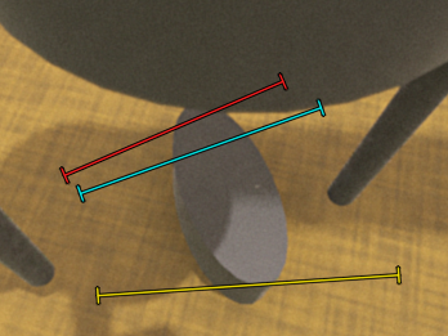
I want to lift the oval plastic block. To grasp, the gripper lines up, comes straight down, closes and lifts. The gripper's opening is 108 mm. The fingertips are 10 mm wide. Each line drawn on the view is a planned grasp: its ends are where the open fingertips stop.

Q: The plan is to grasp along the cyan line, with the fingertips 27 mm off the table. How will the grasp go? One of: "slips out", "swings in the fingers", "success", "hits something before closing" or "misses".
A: success
